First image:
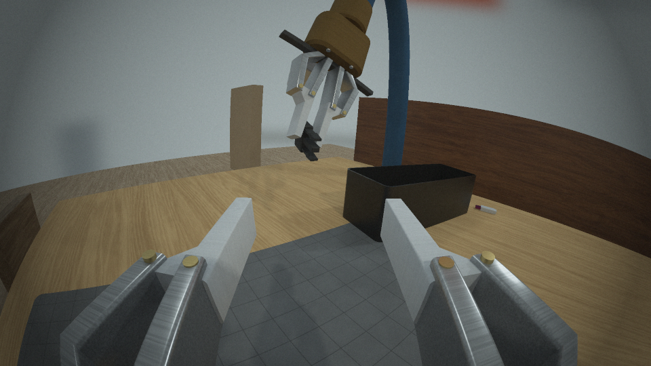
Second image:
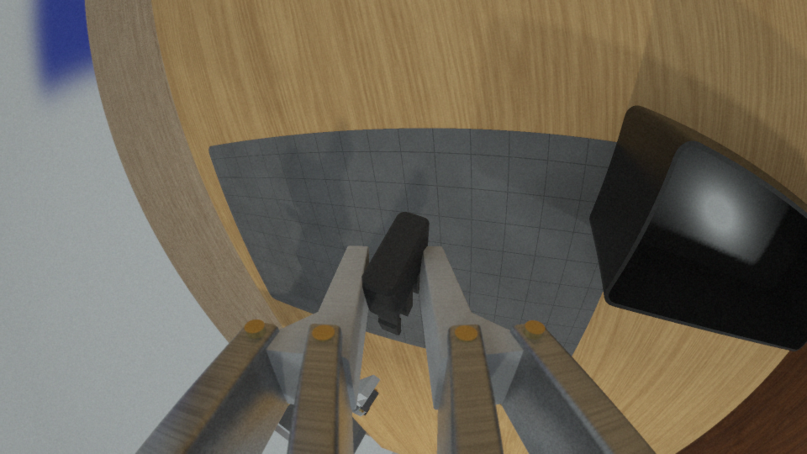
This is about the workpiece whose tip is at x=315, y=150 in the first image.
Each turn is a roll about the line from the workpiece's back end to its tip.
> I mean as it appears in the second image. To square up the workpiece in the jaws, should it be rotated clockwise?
No
